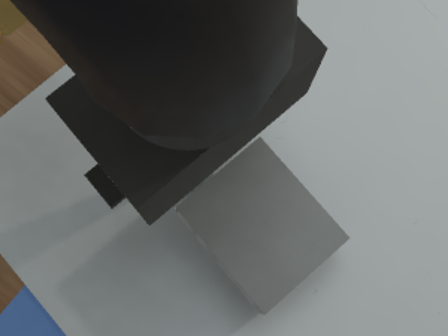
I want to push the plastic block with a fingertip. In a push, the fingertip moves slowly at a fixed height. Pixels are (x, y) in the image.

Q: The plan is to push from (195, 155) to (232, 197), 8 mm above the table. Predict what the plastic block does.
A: It slides along with almost no turn.
